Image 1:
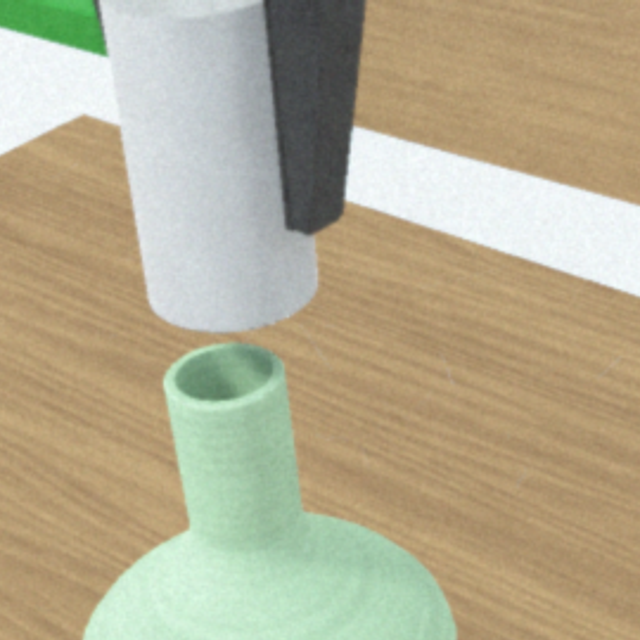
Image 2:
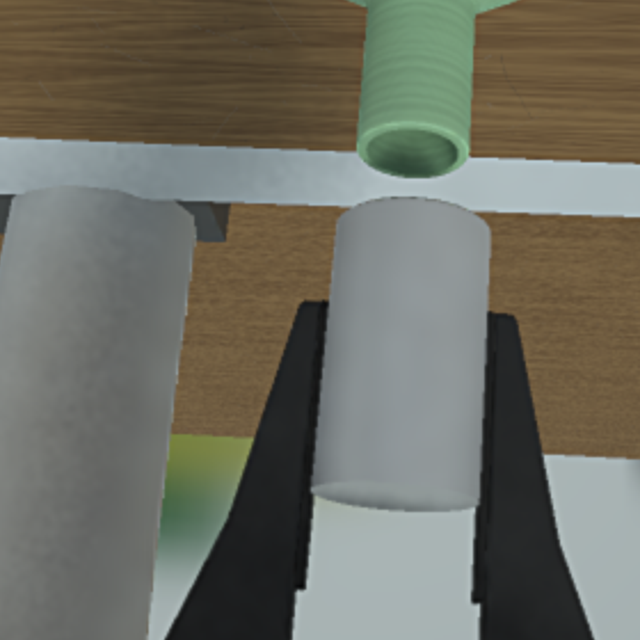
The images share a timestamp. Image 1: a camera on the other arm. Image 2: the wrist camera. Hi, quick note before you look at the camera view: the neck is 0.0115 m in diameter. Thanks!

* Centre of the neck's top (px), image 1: [223, 373]
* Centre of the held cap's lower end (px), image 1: [233, 290]
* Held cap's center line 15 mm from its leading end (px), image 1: [213, 132]
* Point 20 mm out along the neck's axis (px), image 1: [192, 171]
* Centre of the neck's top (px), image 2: [412, 153]
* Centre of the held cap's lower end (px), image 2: [413, 229]
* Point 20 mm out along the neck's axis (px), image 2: [400, 338]
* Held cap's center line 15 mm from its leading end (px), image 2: [403, 370]
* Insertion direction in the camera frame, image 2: [0.07, -0.94, 0.34]
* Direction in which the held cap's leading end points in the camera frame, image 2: [0.08, -0.94, 0.32]
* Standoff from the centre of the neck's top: 7.0 mm
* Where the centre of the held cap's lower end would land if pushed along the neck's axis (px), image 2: [417, 168]
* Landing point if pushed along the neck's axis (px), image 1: [243, 357]
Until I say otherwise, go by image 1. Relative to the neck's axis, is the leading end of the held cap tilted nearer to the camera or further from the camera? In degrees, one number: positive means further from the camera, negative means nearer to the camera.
0
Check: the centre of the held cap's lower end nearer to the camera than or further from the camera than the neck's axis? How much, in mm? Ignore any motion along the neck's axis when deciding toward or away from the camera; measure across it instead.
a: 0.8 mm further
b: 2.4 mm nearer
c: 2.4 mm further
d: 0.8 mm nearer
c
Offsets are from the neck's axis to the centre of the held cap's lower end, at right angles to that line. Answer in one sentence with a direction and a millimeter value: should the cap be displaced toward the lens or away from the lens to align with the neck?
It should be displaced 2.4 mm toward the lens.
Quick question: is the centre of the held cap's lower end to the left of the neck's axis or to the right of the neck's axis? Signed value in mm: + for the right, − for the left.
+2.1
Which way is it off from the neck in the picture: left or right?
Right
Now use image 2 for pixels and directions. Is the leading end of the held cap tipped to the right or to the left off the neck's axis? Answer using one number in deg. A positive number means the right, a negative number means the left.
0
